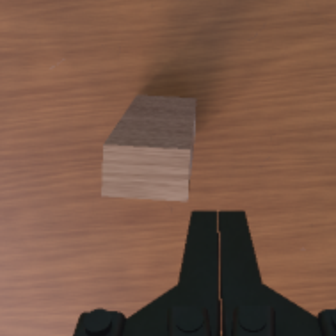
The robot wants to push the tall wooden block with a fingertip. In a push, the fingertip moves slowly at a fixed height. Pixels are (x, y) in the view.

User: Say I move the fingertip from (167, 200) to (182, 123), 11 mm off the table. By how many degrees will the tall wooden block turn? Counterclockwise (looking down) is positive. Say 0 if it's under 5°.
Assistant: 23

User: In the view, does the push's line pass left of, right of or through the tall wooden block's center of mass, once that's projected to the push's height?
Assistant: Right of it

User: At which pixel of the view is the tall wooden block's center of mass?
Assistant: (157, 138)

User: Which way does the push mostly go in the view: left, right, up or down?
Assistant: up
